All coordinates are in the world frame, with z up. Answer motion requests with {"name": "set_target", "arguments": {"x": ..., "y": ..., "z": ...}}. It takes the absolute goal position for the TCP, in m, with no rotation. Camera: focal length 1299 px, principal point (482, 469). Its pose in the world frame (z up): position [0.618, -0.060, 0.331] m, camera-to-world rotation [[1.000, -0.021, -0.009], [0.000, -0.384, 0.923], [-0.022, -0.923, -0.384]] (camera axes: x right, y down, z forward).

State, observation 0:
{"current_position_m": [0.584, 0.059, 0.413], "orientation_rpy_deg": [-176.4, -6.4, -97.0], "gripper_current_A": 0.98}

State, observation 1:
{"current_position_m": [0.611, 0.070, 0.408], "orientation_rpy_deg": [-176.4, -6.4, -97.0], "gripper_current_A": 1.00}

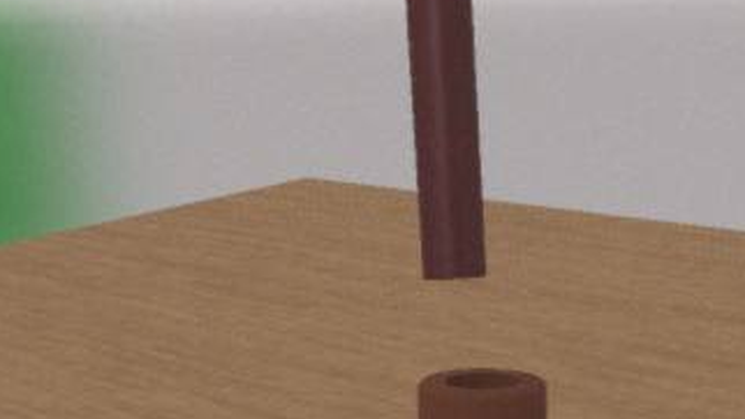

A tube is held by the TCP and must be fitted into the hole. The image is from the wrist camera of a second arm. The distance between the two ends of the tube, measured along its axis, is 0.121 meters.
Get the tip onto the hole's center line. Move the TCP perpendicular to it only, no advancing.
{"name": "set_target", "arguments": {"x": 0.613, "y": 0.070, "z": 0.408}}
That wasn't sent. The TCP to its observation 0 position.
{"name": "set_target", "arguments": {"x": 0.584, "y": 0.059, "z": 0.413}}
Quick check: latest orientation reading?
[-176.4, -6.4, -97.0]
